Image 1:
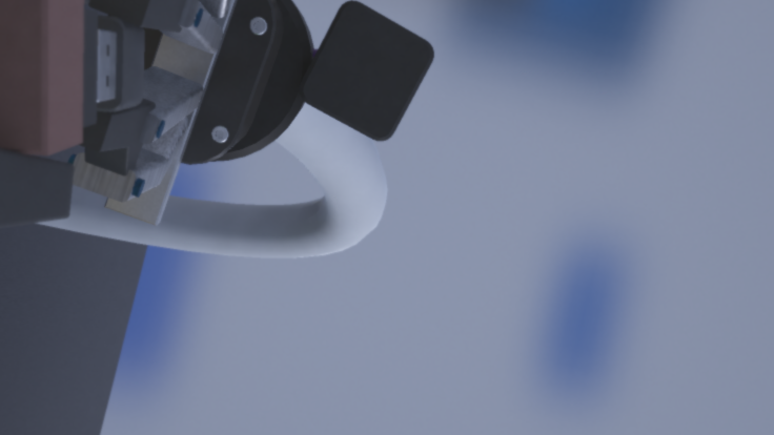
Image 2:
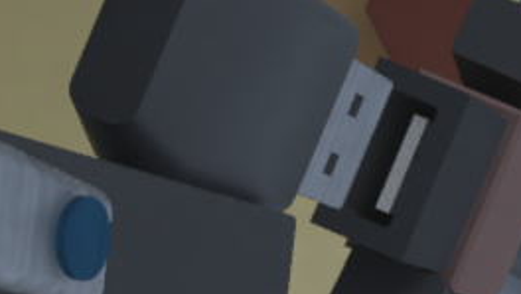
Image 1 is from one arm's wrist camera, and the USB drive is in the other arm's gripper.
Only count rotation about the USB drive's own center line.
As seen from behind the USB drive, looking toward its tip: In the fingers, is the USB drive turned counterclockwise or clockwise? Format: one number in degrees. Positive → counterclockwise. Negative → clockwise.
-16
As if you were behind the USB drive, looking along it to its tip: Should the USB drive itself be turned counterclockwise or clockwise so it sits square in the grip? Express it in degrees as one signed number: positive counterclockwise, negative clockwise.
16
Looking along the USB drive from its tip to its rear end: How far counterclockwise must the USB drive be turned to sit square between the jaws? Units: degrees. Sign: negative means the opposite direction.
-16
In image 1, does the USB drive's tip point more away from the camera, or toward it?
Toward
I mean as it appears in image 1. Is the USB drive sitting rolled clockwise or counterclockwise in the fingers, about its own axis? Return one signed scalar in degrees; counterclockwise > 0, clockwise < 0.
16
